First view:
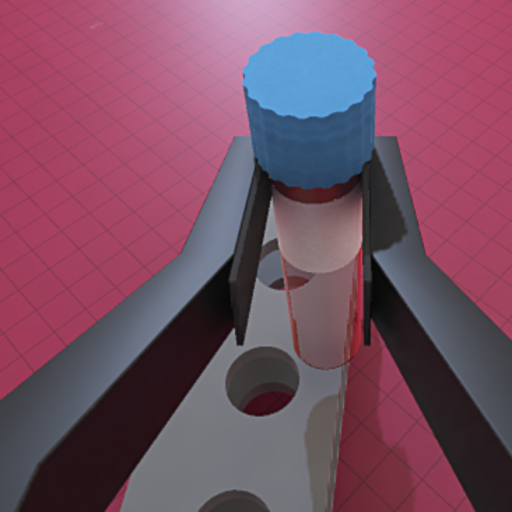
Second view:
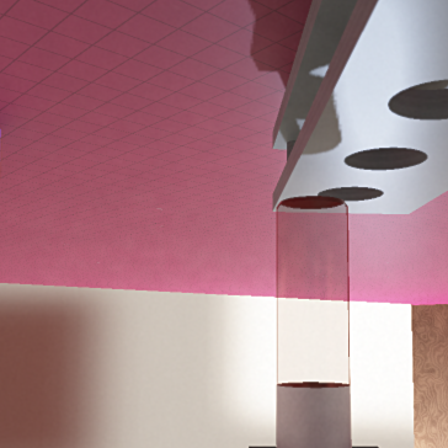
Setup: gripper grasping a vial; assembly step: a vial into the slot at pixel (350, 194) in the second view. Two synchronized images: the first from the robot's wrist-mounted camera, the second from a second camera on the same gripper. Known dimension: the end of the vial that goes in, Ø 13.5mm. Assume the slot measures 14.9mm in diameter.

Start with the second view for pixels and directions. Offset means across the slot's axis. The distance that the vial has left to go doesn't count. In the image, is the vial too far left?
Yes
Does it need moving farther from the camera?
Yes.
